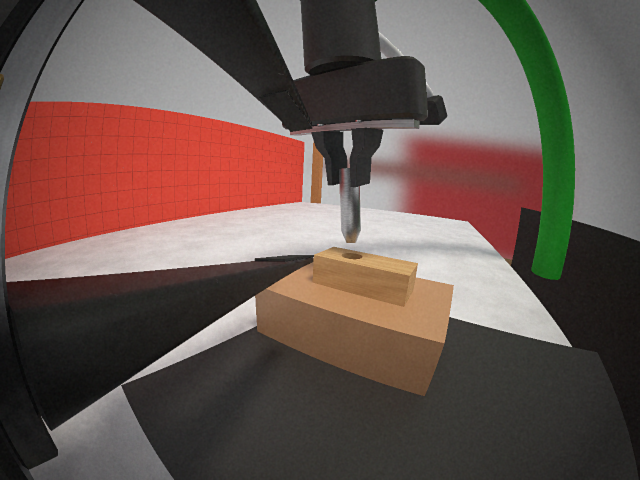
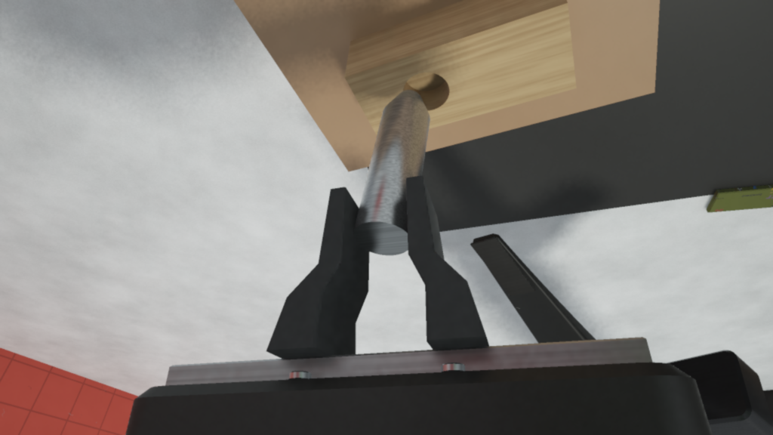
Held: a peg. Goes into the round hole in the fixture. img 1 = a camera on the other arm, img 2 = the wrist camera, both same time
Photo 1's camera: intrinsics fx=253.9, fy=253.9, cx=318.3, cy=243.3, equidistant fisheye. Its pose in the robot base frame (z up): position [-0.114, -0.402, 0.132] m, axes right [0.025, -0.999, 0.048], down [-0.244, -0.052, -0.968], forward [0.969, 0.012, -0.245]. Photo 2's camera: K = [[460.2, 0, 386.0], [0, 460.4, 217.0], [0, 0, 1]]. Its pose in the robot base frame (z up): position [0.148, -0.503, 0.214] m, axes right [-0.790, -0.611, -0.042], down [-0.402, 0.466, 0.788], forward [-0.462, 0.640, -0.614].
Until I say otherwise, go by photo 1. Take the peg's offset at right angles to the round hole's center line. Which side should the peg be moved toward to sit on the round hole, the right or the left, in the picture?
right
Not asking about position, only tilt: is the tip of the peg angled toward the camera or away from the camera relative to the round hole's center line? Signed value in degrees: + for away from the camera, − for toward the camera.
-4
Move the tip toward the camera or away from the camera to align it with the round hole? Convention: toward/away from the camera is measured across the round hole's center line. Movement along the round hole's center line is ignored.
Toward
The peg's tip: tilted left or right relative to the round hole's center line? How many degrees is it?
Right, 6 deg
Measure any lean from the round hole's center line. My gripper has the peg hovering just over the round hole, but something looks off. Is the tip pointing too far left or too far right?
Too far right.
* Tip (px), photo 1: (351, 242)
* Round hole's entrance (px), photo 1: (352, 256)
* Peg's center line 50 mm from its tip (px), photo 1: (349, 179)
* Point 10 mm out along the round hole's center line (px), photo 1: (353, 243)
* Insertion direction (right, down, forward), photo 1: [-0.05, 0.97, 0.25]
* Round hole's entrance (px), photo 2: (426, 92)
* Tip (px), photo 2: (409, 99)
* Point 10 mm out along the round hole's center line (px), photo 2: (426, 110)
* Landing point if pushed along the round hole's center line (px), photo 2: (410, 83)
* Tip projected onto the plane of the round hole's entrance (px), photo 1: (350, 253)
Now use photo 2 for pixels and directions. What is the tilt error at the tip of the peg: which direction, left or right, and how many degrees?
Right, 7°
